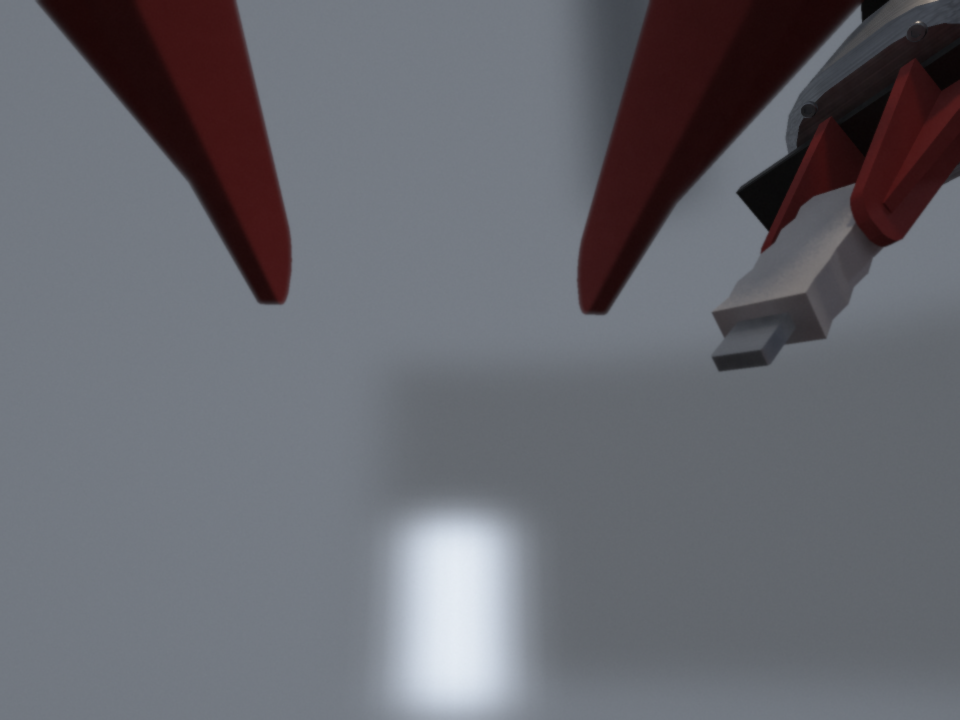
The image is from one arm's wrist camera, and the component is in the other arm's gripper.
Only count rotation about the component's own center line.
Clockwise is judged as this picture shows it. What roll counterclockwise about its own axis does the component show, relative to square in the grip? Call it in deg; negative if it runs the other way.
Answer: -14
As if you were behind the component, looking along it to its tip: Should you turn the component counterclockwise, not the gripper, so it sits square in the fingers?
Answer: no
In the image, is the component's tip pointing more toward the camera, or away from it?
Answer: toward
